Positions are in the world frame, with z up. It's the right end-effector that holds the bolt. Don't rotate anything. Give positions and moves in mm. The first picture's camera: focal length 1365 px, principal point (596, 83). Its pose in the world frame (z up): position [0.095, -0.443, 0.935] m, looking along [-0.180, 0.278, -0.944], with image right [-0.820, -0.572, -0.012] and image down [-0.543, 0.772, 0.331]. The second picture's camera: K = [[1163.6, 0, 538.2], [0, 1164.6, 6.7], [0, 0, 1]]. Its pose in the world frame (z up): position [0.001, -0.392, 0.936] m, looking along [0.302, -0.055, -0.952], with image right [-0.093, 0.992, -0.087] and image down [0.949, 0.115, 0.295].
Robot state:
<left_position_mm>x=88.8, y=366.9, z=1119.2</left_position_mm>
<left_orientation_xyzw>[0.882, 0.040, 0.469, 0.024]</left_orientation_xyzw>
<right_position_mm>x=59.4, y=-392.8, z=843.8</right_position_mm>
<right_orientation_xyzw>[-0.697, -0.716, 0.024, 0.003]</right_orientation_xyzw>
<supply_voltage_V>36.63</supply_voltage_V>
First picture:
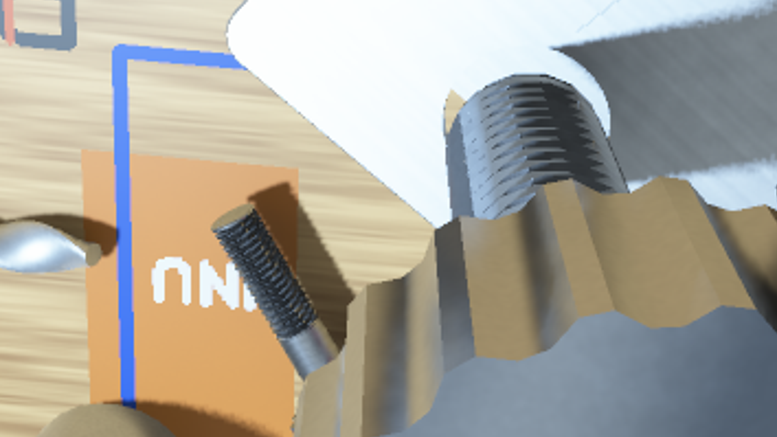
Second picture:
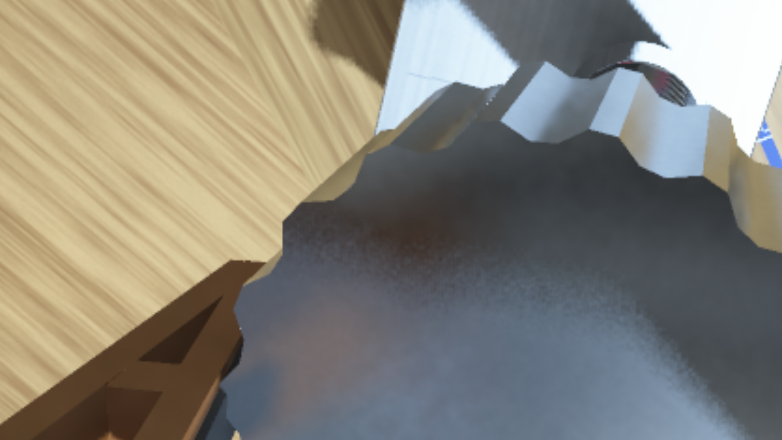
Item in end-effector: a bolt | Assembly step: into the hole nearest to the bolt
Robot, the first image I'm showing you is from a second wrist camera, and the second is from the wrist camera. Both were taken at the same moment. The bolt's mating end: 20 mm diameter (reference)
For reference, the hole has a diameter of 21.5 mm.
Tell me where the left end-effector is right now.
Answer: x=88.8, y=366.9, z=1119.2
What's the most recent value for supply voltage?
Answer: 36.63 V
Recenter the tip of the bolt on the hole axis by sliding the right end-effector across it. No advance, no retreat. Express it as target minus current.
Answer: x=0.4, y=0.0, z=0.0
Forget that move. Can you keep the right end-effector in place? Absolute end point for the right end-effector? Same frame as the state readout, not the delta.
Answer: x=59.4, y=-392.8, z=843.8
